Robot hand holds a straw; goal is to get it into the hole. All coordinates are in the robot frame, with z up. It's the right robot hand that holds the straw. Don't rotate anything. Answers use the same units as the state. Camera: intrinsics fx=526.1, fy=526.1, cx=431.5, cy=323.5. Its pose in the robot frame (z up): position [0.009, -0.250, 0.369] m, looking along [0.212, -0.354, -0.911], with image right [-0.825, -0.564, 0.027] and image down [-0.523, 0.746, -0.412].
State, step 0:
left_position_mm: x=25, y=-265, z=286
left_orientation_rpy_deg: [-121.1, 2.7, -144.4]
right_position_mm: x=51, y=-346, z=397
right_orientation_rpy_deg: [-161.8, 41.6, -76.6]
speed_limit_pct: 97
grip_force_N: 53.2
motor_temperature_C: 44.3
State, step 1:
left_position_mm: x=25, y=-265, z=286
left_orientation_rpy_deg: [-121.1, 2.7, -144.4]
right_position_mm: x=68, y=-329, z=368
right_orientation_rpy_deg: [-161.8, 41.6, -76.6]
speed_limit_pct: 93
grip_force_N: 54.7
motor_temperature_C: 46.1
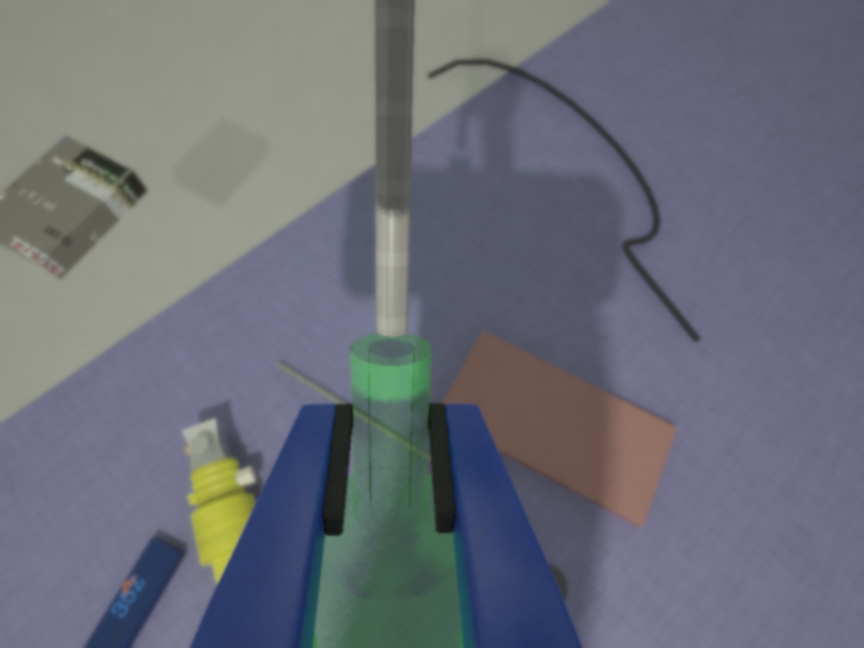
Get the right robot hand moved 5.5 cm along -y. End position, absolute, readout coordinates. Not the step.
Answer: x=68, y=-384, z=368
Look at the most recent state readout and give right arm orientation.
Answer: [-161.8, 41.6, -76.6]
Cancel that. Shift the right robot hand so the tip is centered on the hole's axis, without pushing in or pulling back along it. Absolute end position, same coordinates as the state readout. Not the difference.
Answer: x=68, y=-329, z=368
